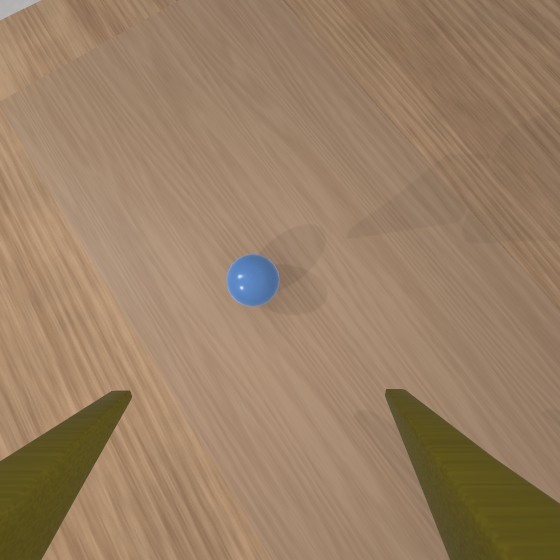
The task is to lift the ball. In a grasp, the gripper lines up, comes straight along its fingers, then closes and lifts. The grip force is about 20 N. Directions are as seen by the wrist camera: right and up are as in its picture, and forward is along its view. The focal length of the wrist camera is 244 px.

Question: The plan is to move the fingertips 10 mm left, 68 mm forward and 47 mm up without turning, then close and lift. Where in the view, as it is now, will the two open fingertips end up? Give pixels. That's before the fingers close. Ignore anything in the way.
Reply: [177, 276] and [326, 275]

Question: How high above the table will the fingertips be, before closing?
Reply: 27 mm

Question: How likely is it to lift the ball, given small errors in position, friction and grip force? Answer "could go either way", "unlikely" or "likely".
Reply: could go either way

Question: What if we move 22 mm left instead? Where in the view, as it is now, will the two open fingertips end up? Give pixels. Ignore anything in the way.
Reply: [75, 393] and [329, 392]

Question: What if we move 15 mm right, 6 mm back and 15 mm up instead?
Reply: [162, 360] and [433, 358]

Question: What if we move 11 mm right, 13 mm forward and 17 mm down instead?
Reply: [172, 419] and [397, 418]
